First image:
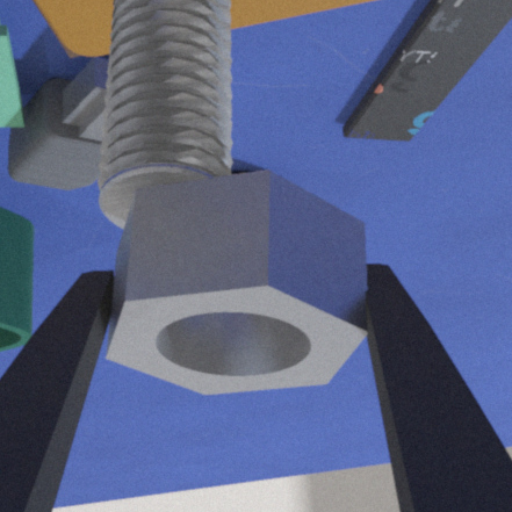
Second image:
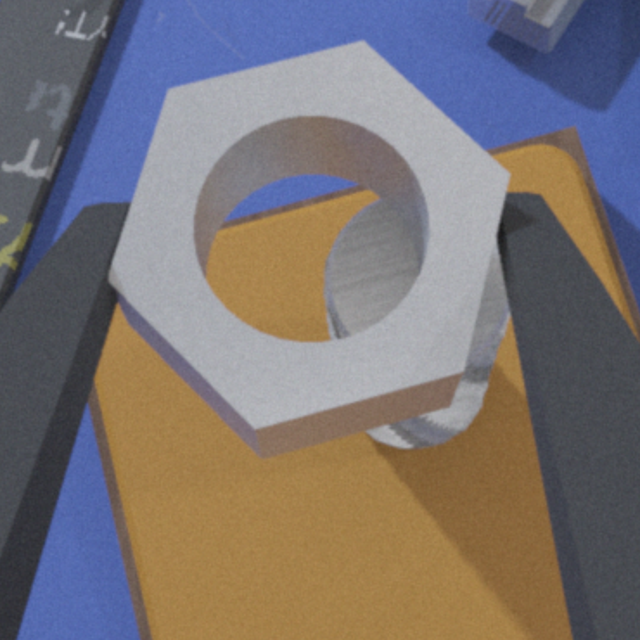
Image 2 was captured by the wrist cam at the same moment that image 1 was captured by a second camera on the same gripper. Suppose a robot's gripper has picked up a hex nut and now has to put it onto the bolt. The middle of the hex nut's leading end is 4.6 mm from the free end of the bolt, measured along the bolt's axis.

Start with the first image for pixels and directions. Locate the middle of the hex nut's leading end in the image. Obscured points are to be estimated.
[237, 236]
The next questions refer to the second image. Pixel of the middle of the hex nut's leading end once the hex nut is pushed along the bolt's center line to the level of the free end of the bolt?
[315, 289]
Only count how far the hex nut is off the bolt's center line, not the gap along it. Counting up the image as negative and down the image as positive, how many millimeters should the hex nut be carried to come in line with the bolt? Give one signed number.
-0.8 mm
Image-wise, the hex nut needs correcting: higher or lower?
Higher
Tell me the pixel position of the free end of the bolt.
[419, 279]
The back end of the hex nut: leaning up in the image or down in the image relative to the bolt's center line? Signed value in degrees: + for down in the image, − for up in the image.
-1
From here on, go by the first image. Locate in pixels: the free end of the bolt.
[164, 206]
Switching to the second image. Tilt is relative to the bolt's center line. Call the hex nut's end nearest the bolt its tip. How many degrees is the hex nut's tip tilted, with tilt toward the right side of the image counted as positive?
-2°
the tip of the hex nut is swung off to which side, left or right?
left
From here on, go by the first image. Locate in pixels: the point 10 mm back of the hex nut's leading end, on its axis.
[234, 315]
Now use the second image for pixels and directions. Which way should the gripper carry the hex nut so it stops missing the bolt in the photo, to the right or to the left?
It should carry it to the right.
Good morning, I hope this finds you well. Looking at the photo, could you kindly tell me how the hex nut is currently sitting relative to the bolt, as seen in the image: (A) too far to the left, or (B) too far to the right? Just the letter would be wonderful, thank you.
A
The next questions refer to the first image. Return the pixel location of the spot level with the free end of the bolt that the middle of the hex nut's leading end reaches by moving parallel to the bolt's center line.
[237, 202]
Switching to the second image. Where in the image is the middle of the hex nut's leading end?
[312, 275]
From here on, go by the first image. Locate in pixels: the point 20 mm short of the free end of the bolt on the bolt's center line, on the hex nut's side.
[158, 364]
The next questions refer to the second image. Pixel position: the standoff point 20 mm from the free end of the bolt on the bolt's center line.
[425, 212]
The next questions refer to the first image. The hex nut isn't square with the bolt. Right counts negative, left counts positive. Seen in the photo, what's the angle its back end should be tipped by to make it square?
-2°
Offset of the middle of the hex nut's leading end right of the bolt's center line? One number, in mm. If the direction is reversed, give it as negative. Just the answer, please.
8.5
